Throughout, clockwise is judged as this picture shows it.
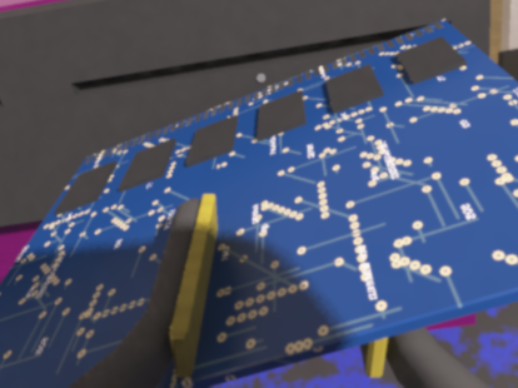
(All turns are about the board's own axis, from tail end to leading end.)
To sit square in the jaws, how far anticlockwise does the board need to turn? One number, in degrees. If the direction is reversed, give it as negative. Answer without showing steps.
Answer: -23
